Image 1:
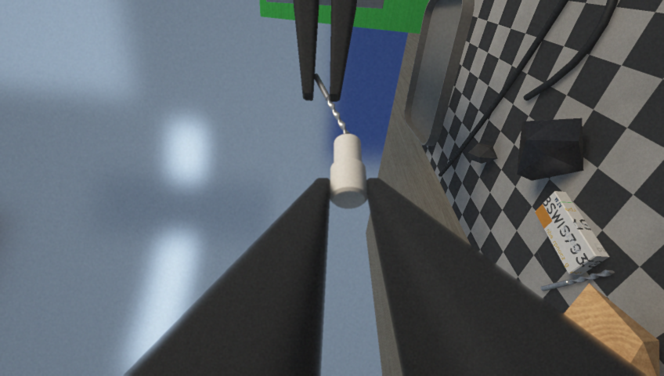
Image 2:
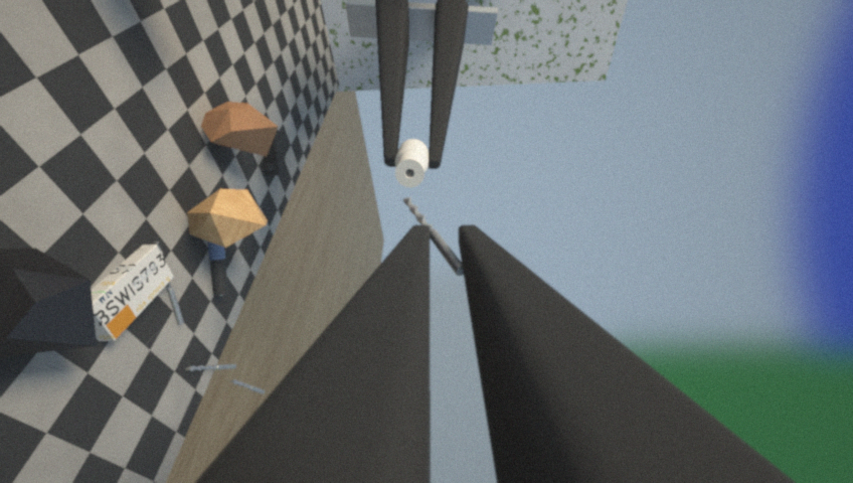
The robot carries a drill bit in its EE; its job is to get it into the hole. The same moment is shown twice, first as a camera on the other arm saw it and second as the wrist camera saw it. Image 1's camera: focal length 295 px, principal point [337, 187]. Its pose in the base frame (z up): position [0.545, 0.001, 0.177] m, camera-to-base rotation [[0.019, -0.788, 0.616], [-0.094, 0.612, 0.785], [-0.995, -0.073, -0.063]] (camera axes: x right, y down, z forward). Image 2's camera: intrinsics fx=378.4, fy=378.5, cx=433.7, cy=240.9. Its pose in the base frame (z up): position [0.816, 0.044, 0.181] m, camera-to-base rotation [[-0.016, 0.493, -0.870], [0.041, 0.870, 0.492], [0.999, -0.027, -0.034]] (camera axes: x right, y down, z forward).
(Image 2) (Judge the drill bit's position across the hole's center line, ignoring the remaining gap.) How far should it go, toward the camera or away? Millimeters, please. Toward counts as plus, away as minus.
+6.9 mm
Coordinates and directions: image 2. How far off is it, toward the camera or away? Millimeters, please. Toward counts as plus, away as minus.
-6.9 mm
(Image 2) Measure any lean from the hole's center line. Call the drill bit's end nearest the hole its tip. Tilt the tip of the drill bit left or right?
Right
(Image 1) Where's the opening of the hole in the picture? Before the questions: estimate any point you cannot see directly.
[347, 143]
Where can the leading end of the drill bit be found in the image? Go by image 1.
[347, 133]
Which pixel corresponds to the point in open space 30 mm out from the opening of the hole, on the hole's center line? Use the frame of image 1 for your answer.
[346, 104]
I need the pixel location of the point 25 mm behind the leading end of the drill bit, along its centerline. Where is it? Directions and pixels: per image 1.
[332, 106]
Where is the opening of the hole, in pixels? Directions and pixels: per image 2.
[409, 173]
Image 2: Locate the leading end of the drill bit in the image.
[406, 199]
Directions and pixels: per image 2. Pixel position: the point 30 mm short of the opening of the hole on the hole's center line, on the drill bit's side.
[405, 197]
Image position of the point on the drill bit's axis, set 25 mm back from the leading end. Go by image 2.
[425, 224]
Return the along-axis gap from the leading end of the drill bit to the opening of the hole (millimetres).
14.3 mm
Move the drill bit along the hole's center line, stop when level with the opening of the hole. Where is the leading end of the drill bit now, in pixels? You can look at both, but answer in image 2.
[408, 187]
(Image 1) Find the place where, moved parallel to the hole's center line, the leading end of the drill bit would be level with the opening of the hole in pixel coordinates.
[347, 153]
